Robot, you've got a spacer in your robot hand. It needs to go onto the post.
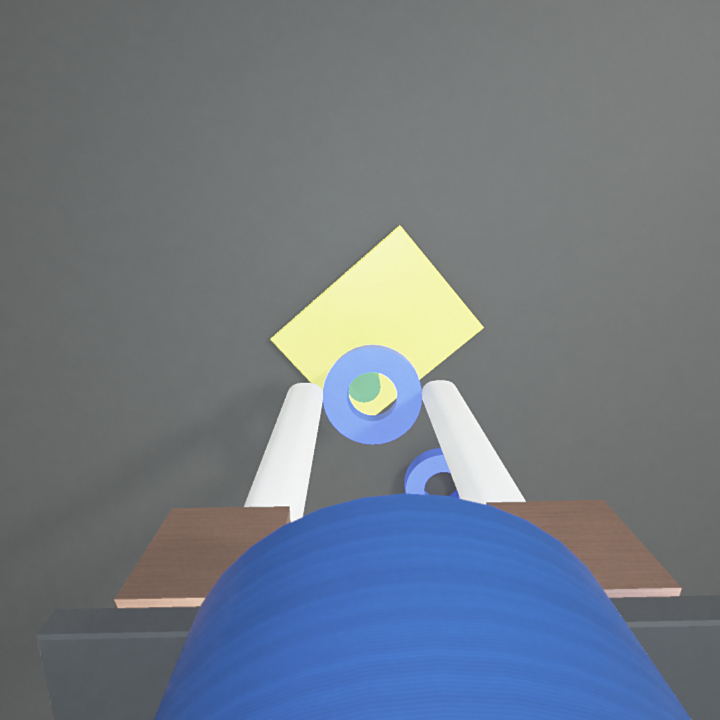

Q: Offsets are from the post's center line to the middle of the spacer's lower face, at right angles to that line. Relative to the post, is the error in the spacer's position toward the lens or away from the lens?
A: Toward the lens

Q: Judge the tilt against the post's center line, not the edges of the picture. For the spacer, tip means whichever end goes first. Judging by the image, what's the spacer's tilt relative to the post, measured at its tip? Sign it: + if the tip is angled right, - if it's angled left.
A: 4.4°

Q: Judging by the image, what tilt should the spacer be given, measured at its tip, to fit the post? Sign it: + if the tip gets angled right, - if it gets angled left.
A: -4.4°

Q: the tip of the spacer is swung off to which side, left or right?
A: right

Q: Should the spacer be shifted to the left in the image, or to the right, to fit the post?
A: It should be shifted to the left.

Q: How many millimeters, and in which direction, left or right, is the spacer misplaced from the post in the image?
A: 3.4 mm, right

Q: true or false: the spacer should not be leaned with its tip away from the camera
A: true
